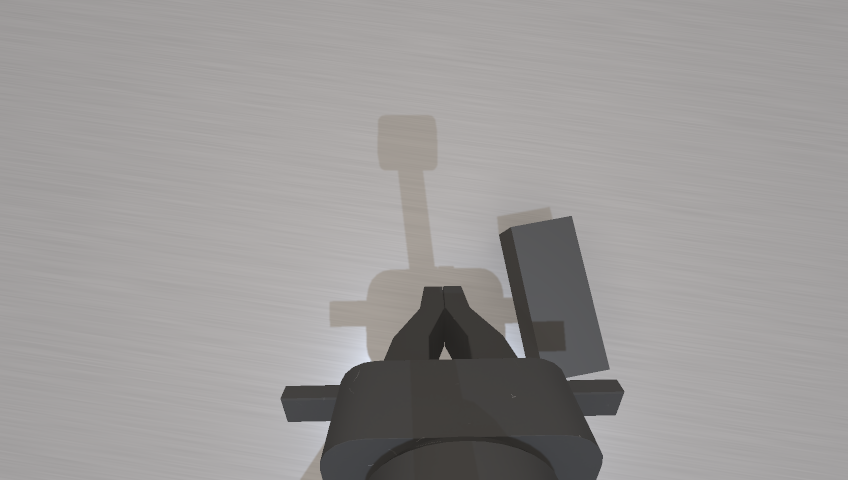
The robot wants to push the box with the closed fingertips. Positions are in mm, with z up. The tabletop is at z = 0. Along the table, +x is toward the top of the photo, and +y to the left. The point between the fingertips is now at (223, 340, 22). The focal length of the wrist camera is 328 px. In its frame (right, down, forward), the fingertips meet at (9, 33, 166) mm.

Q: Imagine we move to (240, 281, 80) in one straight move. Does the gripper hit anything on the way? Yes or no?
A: No

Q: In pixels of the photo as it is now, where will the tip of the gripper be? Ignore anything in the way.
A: (625, 268)

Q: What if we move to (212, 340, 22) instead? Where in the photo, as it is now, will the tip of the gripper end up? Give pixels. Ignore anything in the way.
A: (442, 327)

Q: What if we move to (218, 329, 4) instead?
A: (459, 312)
